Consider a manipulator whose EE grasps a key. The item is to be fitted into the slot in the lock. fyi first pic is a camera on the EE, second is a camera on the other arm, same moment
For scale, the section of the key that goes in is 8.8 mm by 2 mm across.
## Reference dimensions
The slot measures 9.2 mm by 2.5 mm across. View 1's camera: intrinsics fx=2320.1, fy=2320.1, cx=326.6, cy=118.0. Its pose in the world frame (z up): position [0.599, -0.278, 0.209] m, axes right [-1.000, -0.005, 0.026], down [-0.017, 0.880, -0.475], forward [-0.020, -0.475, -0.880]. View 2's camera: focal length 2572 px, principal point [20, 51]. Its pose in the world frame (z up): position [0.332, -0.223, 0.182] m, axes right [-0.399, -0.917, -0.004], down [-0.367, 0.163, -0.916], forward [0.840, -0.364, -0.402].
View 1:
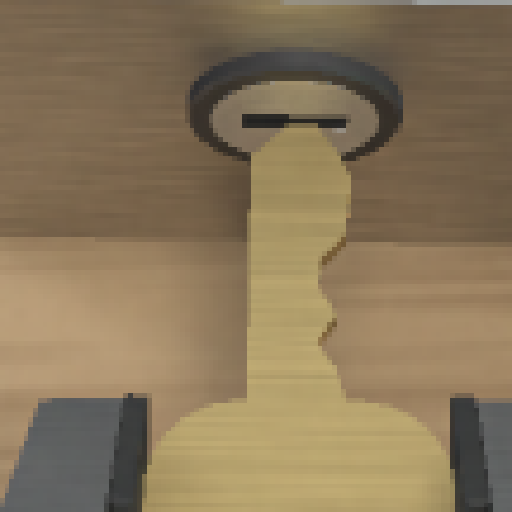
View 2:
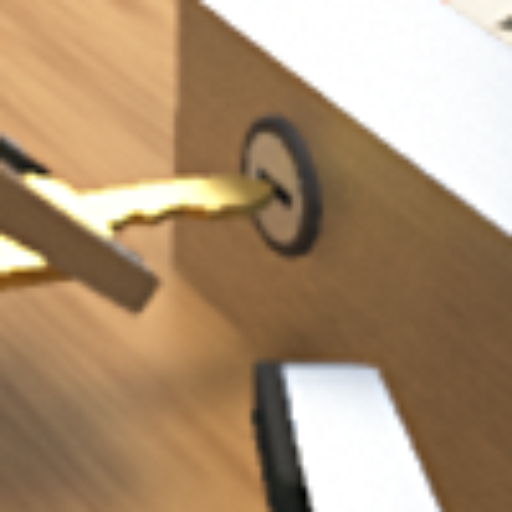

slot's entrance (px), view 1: [294, 121]
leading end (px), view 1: [301, 132]
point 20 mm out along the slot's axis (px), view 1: [292, 331]
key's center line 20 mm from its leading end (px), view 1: [300, 337]
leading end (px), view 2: [269, 191]
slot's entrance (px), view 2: [274, 187]
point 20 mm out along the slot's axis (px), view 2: [137, 216]
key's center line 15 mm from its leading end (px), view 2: [167, 206]
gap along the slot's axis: 1 mm
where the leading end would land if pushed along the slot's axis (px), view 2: [276, 190]
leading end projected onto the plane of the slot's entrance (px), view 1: [302, 121]
